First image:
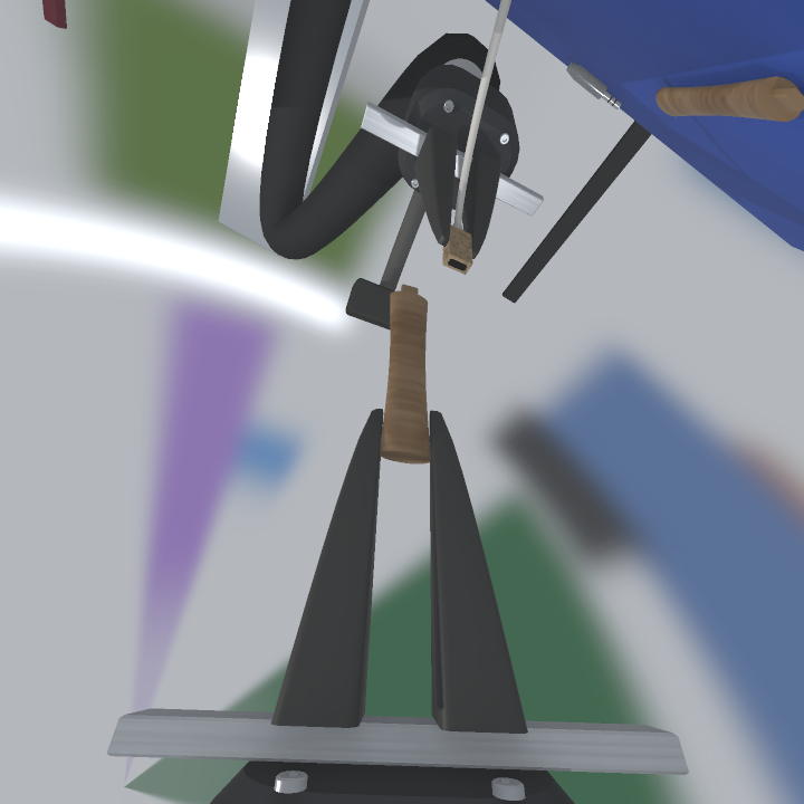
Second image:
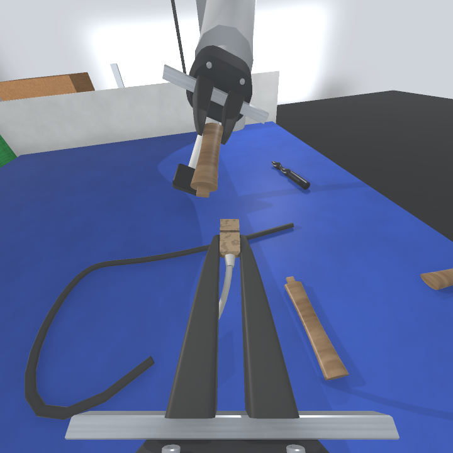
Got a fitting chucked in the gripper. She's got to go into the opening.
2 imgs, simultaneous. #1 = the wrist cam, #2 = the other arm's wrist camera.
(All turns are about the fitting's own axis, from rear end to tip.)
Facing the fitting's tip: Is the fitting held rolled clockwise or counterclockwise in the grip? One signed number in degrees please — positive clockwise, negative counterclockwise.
-16

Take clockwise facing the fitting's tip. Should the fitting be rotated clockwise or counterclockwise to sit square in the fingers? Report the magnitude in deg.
clockwise, 16°
